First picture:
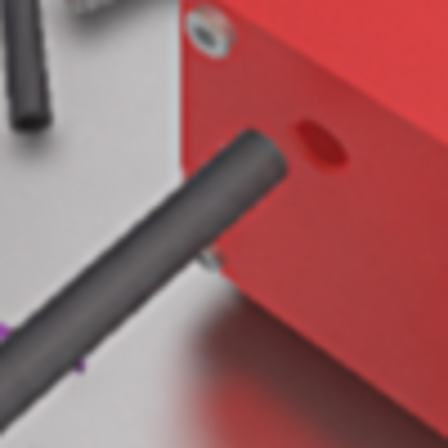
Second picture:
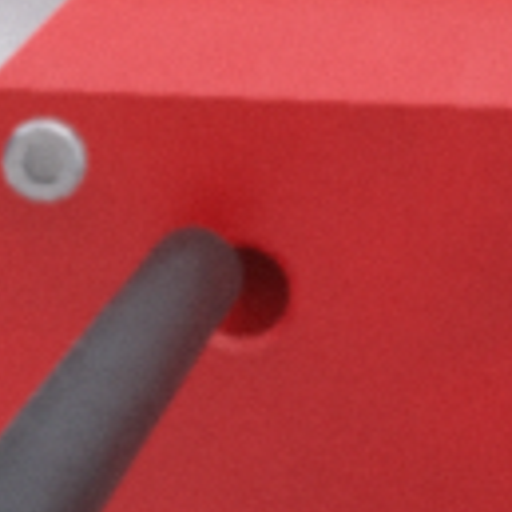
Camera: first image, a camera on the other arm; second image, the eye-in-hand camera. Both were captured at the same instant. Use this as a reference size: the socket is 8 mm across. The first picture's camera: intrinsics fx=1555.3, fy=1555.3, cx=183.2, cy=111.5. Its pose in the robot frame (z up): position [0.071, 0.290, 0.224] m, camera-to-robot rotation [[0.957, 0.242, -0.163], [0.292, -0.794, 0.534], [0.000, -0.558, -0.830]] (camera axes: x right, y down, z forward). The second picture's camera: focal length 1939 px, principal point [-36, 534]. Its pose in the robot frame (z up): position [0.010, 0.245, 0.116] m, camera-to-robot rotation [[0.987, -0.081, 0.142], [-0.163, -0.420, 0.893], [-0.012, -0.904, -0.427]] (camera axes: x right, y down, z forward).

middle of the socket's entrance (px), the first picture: [318, 147]
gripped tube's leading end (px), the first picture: [265, 153]
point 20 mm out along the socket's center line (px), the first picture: [216, 260]
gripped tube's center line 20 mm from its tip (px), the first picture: [145, 259]
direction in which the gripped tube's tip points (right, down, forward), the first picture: [0.70, -0.59, 0.41]
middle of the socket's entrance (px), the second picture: [240, 296]
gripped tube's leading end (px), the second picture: [193, 274]
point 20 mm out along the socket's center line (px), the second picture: [214, 381]
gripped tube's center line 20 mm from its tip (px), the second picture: [134, 356]
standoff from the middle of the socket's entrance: 6.8 mm
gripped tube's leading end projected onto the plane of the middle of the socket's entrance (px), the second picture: [203, 249]
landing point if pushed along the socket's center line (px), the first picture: [299, 116]
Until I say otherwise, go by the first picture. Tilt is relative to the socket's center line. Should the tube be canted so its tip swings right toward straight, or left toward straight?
Left
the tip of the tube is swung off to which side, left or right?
right
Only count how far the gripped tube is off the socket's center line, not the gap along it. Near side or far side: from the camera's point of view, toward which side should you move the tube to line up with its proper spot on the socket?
Far side
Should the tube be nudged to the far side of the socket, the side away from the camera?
Yes
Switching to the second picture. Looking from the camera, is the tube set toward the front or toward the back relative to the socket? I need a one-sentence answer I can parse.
It is set toward the front.
